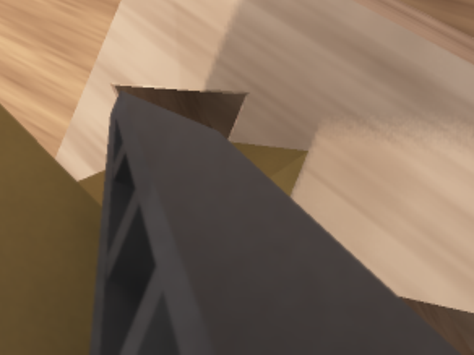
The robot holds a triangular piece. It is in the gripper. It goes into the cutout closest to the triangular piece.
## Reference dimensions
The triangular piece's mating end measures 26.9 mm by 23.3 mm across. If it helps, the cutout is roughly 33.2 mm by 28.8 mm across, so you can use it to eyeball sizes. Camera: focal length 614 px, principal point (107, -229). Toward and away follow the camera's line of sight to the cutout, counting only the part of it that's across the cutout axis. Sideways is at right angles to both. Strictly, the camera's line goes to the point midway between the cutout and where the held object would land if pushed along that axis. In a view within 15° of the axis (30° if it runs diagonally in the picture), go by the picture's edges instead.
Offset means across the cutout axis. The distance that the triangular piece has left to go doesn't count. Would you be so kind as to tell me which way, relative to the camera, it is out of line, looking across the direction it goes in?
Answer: Toward the camera
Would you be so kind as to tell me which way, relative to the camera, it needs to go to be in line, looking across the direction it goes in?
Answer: Away from the camera
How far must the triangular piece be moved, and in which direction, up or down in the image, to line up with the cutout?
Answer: 13.2 mm up
